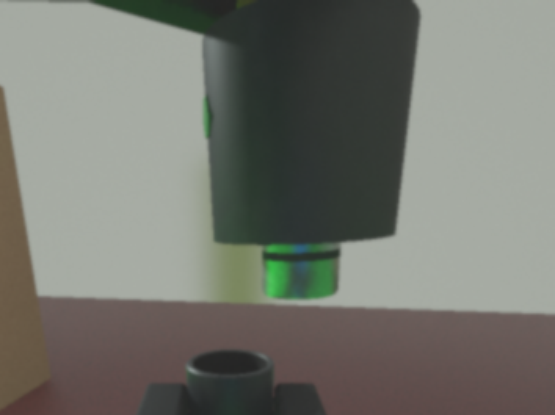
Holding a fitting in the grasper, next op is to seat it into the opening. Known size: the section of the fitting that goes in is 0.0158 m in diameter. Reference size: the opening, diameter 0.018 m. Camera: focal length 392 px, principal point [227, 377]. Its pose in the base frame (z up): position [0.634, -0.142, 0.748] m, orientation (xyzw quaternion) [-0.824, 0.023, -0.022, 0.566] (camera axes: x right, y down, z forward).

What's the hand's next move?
Tilt the fitting's back end 2.6° to the far side, pivoting on its tip. Shift the fitting 15.2 mm left and 4.2 mm to the far side. Then guide it straight in.
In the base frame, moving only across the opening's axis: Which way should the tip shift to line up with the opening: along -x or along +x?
-x
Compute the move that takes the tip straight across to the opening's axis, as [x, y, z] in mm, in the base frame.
[-14.4, 6.4, -0.3]
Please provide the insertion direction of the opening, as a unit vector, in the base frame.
[0.02, 0.00, -1.00]
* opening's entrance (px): [230, 361]
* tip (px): [299, 292]
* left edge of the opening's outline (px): [193, 360]
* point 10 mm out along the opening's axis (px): [229, 320]
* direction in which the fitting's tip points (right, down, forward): [0.05, 0.92, 0.40]
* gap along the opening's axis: 17.1 mm
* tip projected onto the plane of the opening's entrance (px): [295, 368]
